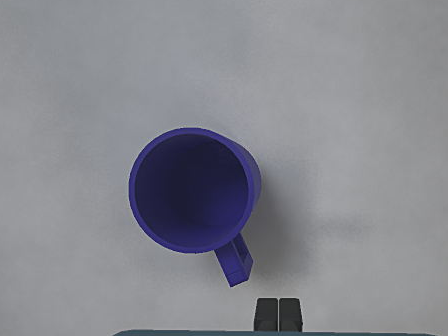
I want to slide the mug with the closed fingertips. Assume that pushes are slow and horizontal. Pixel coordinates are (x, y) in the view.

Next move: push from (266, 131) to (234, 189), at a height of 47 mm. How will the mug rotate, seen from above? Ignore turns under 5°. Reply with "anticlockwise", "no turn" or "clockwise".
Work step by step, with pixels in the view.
In the view, it goes mostly down.
The center of mass is at (210, 194). Projected to the push's height, it's at (206, 196).
The push's line passes right of the center of mass.
Pushing down, right of the center of mass, turns it clockwise.
Answer: clockwise
